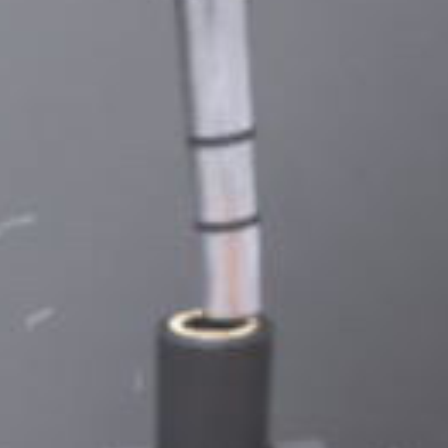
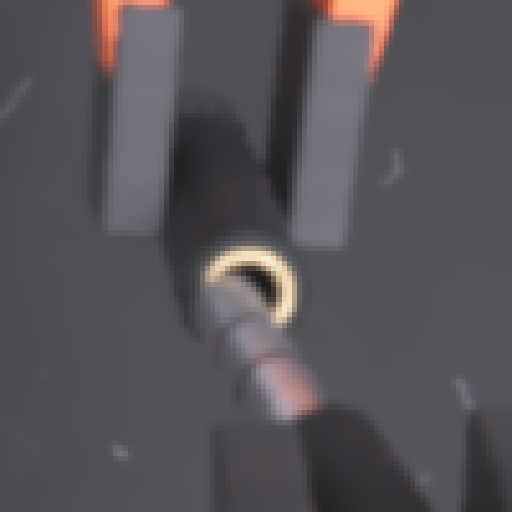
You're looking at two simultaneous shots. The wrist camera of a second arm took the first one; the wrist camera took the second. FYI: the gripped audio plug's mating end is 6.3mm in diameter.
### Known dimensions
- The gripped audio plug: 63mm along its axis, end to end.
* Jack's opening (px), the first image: [214, 323]
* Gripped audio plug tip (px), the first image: [233, 316]
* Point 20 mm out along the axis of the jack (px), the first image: [219, 102]
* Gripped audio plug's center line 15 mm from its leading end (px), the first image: [222, 156]
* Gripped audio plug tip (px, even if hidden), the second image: [223, 305]
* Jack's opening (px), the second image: [245, 296]
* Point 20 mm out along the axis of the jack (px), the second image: [284, 401]
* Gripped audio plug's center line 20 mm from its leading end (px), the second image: [285, 406]
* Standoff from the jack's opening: 0.4 mm
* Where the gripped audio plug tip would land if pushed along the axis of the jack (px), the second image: [222, 303]
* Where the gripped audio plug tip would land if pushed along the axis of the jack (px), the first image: [233, 320]

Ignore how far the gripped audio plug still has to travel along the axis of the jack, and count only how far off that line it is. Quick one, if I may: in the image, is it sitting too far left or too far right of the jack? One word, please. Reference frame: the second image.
left

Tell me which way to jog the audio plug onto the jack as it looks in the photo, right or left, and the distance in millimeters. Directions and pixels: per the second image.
Right, 2.1 millimeters

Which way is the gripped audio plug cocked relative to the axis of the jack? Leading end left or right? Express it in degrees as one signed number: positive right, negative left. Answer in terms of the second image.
-6

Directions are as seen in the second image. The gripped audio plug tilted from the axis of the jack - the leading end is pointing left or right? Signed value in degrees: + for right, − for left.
-6

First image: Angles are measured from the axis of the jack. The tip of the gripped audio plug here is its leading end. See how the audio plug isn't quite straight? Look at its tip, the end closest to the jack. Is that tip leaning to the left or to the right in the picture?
Right

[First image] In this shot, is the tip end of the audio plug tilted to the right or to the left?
It's tilted to the right.

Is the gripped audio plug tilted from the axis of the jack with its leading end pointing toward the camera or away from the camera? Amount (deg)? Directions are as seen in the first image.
2° away

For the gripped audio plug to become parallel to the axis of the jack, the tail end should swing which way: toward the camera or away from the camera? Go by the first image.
Away
